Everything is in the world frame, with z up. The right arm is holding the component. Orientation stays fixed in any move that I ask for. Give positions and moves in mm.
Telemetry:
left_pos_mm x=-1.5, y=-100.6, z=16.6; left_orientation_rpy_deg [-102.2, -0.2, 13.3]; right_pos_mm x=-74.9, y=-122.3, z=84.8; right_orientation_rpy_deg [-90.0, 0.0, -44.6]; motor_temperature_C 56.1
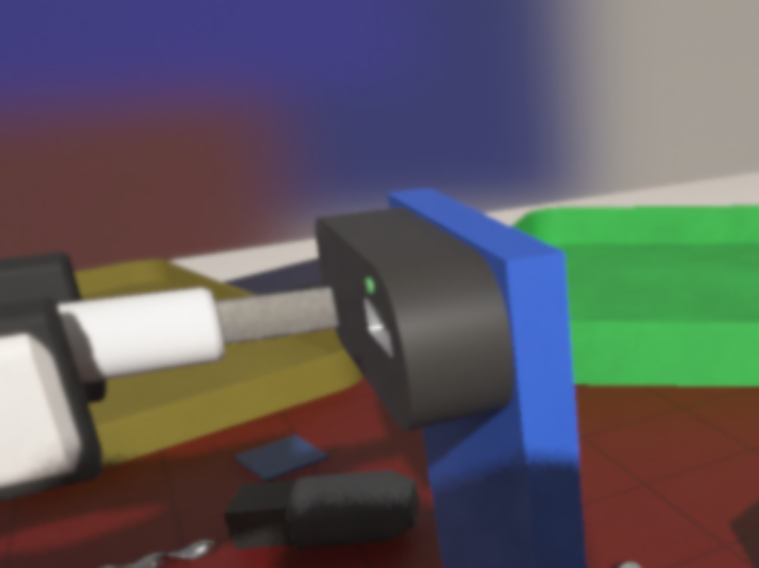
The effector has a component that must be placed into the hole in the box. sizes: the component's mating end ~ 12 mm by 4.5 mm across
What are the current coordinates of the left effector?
x=-1.5, y=-100.6, z=16.6
